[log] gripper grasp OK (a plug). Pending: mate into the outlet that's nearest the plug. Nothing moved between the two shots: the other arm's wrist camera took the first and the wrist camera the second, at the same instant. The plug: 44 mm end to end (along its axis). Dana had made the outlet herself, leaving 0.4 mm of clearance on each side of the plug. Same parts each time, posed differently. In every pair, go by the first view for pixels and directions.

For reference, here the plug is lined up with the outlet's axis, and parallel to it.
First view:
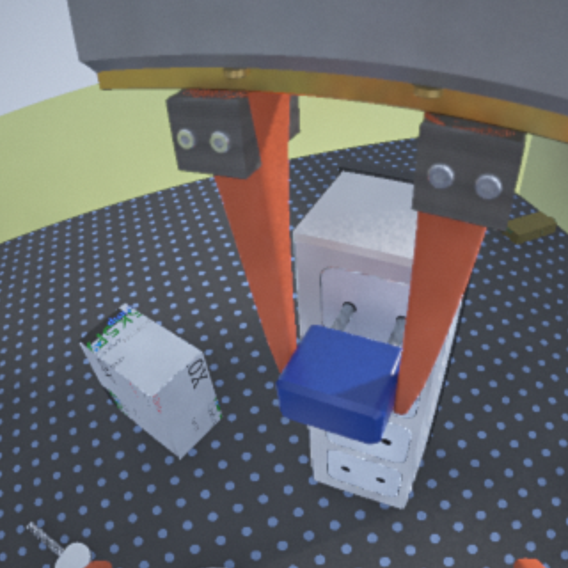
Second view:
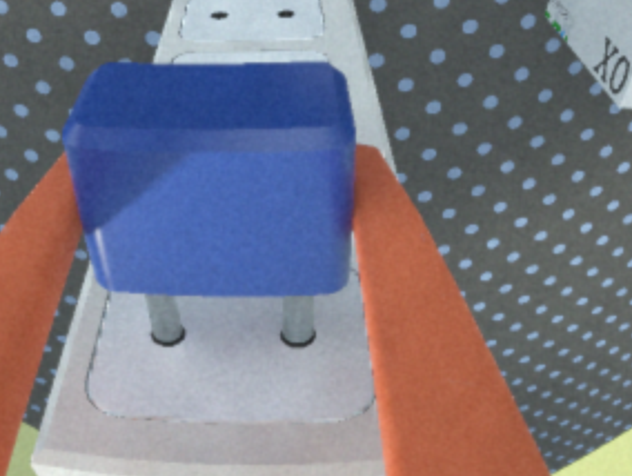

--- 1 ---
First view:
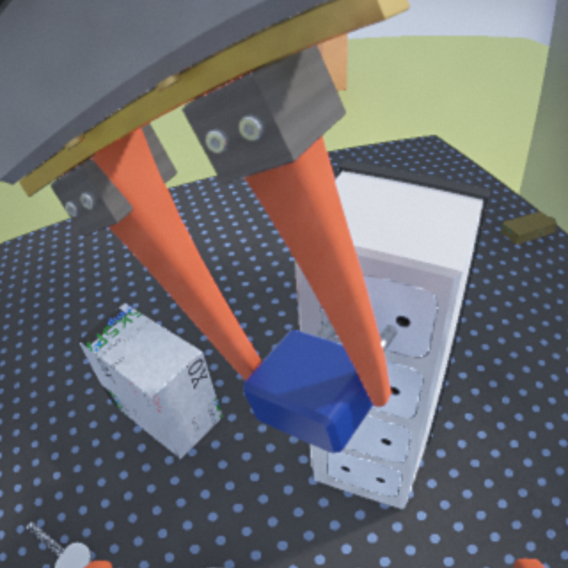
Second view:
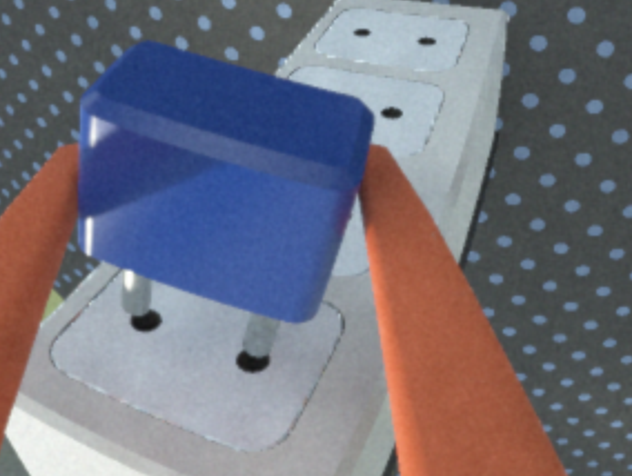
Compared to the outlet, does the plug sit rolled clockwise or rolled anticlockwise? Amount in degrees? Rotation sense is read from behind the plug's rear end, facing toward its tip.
anticlockwise, 9.8°
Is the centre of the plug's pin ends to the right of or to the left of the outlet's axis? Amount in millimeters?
left, 1.8 mm
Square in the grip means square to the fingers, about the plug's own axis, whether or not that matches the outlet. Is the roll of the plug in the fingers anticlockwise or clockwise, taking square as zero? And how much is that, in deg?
clockwise, 14.3°
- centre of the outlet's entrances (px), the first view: (375, 314)
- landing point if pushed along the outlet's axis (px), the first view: (372, 309)
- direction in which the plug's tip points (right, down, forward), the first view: [0.52, -0.66, 0.54]

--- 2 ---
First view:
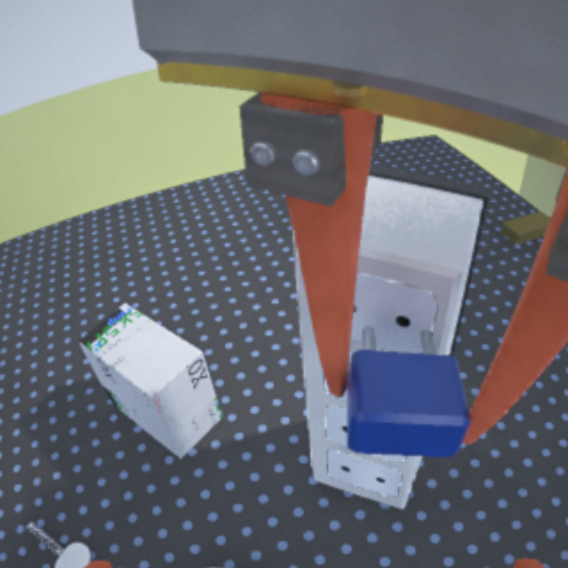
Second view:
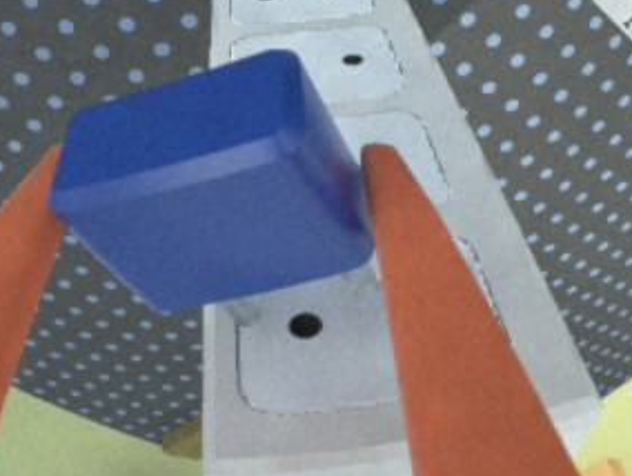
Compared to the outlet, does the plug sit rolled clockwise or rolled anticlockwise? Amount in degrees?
clockwise, 3.4°
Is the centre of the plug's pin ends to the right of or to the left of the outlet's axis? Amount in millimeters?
right, 8.9 mm
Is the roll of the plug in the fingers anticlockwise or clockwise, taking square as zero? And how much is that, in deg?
anticlockwise, 1.5°
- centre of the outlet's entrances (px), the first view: (375, 314)
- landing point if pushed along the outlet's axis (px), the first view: (400, 324)
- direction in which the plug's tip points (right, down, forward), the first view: [0.01, -0.67, 0.74]

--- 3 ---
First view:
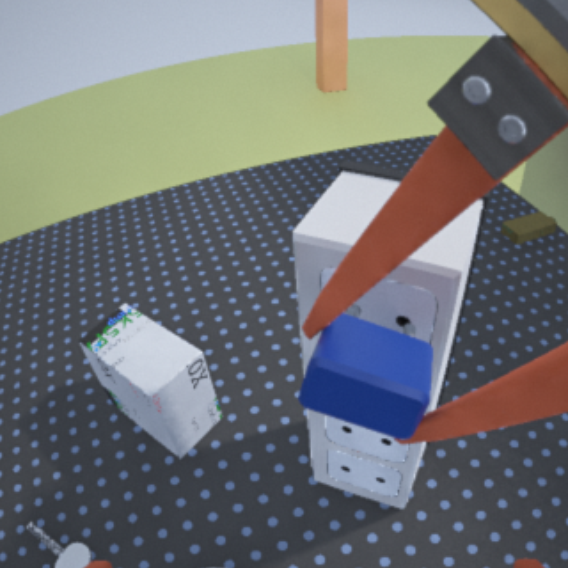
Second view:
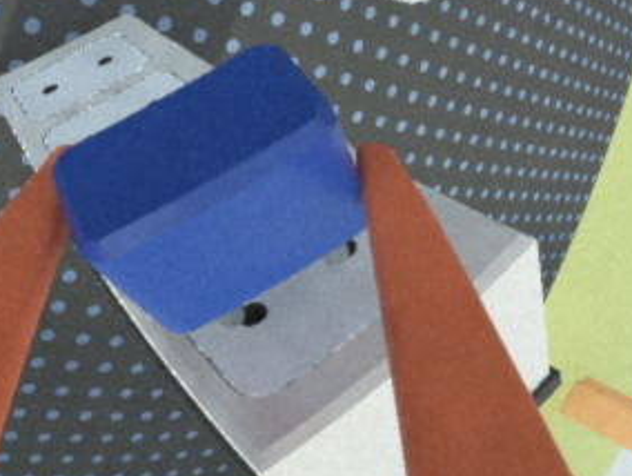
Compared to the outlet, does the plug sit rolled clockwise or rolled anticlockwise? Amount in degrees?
clockwise, 11.5°
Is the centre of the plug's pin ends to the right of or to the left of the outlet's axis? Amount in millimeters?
right, 2.6 mm
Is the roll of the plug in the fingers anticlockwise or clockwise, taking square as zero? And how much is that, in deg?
anticlockwise, 27.8°
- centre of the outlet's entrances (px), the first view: (375, 314)
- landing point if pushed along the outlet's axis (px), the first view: (386, 311)
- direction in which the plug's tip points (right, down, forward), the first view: [0.19, -0.54, 0.82]

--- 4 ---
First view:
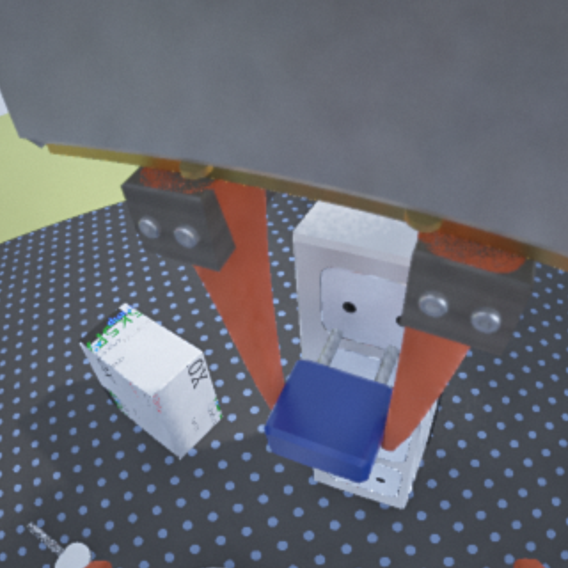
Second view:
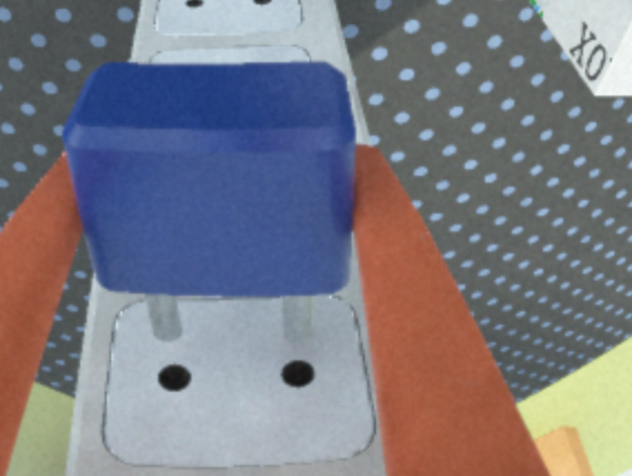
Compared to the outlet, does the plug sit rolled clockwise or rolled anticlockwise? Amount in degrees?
clockwise, 3.3°
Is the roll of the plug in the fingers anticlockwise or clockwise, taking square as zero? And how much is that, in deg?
0.0°
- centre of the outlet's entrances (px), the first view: (375, 314)
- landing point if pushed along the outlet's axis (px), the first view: (375, 319)
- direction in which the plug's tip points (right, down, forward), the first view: [0.35, -0.78, 0.52]

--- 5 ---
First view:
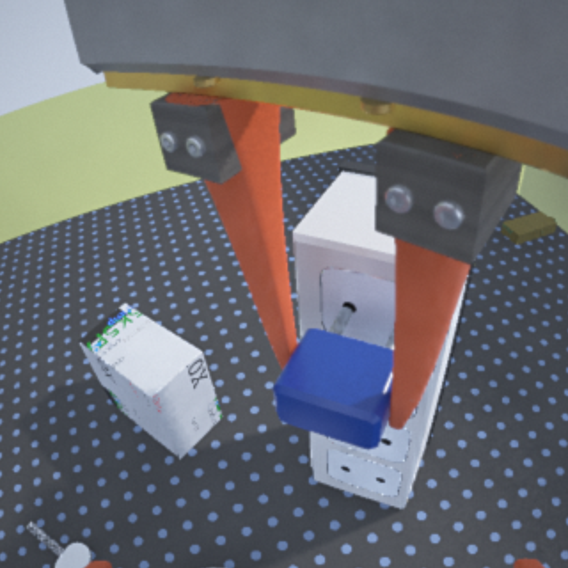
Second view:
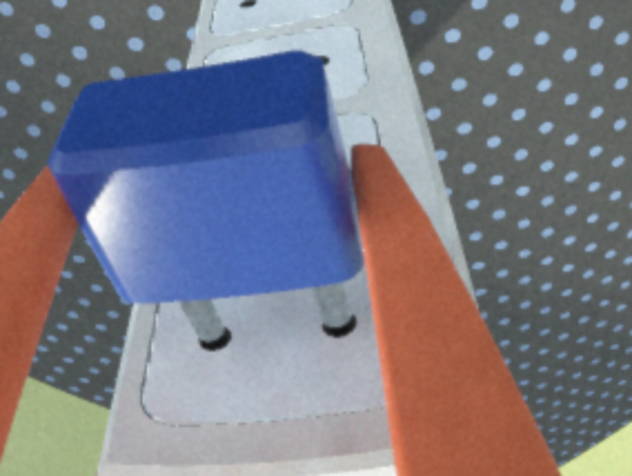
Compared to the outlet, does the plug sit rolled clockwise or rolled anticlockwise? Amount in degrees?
0.0°
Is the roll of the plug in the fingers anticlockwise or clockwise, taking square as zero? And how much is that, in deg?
clockwise, 0.9°
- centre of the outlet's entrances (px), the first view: (375, 314)
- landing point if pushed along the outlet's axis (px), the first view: (375, 313)
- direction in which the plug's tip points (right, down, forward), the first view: [0.35, -0.69, 0.63]
